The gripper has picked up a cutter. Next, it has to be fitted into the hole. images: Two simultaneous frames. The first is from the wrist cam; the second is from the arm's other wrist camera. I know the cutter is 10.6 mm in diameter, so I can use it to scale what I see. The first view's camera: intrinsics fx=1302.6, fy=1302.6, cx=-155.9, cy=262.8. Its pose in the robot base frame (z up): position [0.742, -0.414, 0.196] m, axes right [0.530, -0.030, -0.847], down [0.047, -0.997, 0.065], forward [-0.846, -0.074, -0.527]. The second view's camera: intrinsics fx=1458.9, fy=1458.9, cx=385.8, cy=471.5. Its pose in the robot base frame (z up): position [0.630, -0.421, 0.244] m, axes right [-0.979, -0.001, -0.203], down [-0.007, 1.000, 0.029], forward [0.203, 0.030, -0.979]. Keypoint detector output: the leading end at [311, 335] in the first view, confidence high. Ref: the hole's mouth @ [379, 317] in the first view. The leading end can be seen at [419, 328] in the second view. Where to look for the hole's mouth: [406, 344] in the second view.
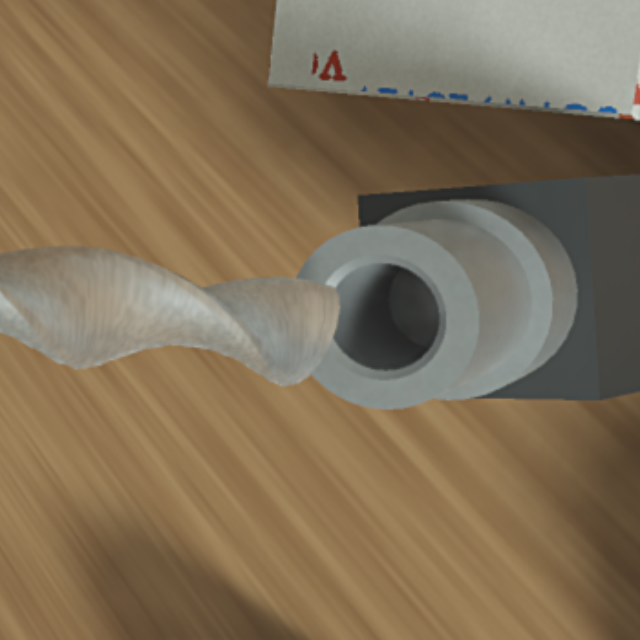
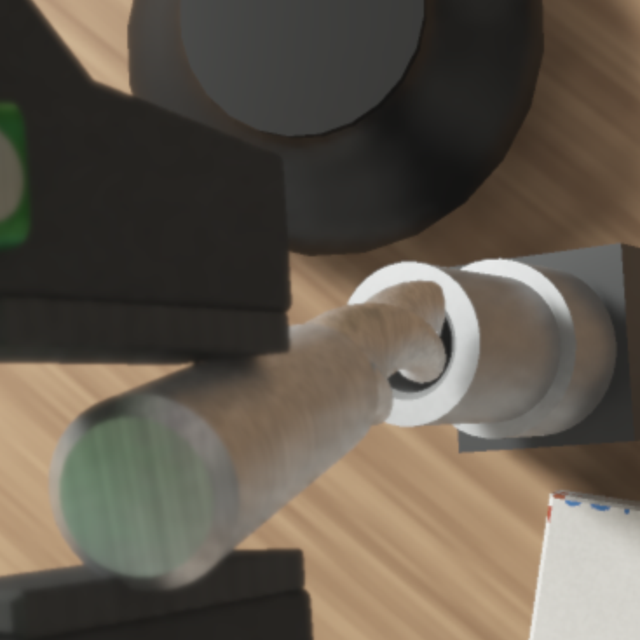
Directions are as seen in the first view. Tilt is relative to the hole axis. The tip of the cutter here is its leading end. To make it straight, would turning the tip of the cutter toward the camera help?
No

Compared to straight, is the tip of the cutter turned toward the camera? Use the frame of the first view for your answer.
Yes

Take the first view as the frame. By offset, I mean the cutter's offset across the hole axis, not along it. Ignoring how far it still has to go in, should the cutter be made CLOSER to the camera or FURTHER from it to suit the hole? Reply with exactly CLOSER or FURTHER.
CLOSER

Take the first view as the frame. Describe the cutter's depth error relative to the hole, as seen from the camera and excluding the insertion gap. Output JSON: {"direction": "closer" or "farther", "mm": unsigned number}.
{"direction": "farther", "mm": 5}

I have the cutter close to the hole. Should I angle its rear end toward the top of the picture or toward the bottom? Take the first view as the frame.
Bottom
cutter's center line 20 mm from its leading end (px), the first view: [166, 317]
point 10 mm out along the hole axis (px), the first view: [345, 326]
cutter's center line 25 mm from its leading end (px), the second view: [370, 357]
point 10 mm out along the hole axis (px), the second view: [360, 342]
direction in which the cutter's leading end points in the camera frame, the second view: [0.20, -0.20, 0.96]
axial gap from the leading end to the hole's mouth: 6 mm
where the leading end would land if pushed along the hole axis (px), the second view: [443, 330]
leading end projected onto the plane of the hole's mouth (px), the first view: [331, 329]
